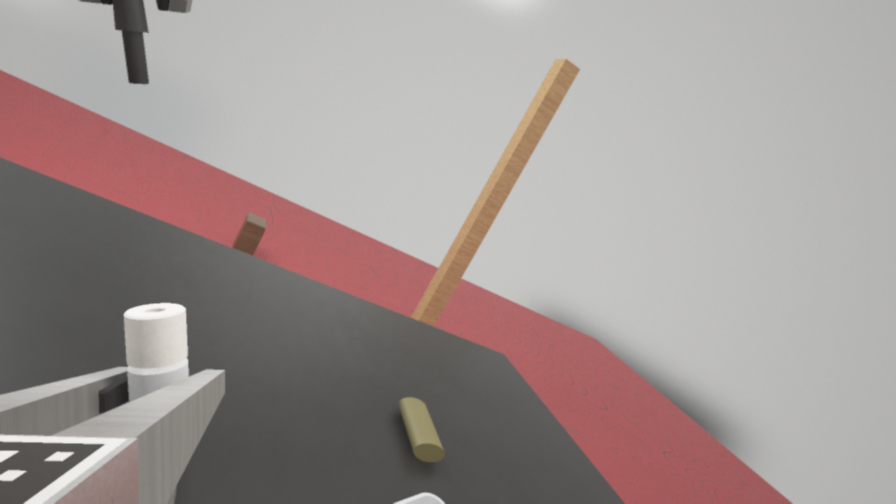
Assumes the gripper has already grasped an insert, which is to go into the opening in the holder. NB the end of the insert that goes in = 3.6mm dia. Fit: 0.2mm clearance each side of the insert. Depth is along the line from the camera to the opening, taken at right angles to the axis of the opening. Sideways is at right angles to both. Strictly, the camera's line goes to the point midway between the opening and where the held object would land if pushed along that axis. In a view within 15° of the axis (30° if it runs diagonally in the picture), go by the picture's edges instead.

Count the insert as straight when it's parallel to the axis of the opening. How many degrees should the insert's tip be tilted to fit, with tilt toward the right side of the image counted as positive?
-4°

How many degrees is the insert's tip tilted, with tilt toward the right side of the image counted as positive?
4°

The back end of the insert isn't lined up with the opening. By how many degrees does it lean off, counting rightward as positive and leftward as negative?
-4°

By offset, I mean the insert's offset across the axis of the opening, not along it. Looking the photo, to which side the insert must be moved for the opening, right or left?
Right

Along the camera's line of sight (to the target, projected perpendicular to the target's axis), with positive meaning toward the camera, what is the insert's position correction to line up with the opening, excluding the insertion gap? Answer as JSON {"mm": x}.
{"mm": 3}

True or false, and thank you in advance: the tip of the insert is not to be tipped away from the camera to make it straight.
True

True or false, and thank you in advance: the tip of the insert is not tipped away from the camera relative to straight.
False
